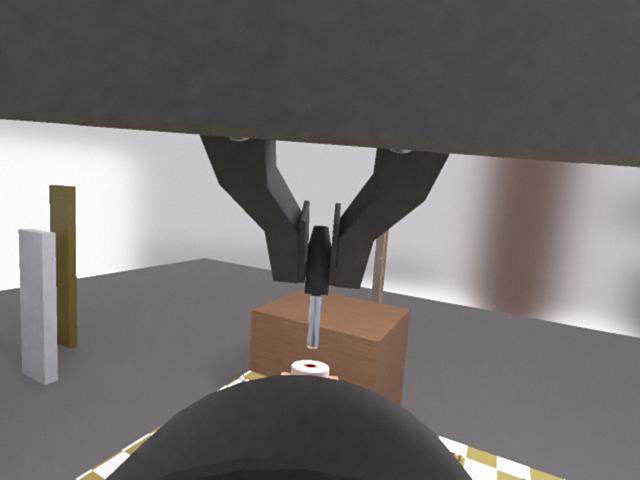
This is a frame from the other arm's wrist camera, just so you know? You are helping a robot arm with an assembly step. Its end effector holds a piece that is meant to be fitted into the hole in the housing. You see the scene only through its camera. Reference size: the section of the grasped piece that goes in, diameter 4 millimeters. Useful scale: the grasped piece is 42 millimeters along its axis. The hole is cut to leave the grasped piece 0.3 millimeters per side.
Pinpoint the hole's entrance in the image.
[310, 365]

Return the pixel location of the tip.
[312, 347]

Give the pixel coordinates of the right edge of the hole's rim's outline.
[315, 366]

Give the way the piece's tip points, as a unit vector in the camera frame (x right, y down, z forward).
[-0.07, 0.99, -0.14]

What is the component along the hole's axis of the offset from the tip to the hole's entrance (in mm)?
18.0 mm

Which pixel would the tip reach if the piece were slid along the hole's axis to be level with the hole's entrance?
[308, 401]

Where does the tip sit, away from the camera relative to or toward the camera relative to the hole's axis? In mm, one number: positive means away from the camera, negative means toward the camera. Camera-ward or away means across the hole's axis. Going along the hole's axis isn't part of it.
-40.0

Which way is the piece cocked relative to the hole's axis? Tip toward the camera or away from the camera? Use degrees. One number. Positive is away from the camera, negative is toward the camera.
-5

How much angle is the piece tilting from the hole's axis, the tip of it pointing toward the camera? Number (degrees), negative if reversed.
5

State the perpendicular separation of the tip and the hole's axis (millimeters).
40.0 mm
